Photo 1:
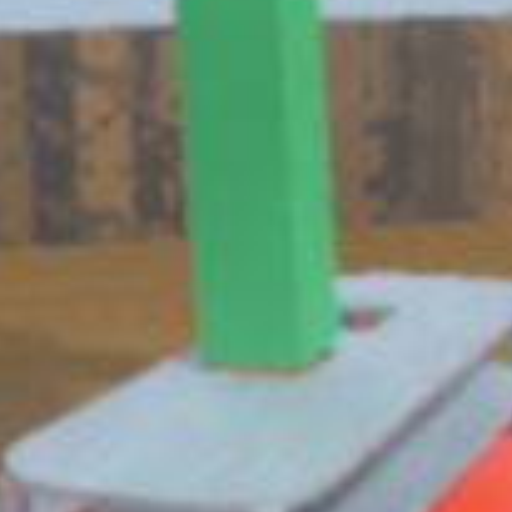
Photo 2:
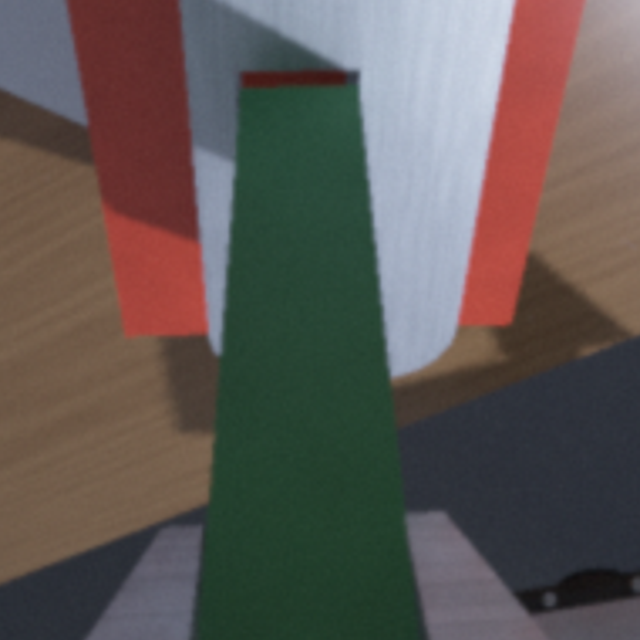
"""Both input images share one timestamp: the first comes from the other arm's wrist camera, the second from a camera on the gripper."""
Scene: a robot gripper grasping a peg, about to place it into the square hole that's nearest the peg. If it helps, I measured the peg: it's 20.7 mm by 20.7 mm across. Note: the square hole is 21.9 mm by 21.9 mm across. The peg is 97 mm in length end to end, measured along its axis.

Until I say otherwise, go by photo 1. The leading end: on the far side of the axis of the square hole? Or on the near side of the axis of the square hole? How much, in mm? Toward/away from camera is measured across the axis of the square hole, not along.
1.2 mm to the near side
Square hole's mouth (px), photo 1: (271, 359)
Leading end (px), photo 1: (272, 349)
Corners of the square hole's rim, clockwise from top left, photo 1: (196, 369), (244, 342), (344, 349), (302, 378)
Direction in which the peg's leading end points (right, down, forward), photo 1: [0.05, 0.99, 0.16]
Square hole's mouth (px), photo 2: (297, 120)
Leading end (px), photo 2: (301, 132)
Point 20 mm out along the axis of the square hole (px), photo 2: (302, 196)
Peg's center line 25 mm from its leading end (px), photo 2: (302, 236)
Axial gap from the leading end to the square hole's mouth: 2.3 mm
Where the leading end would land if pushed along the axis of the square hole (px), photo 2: (300, 124)
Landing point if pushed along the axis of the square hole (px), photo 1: (272, 361)
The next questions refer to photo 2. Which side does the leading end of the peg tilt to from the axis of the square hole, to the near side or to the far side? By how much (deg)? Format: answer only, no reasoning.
1 deg to the near side
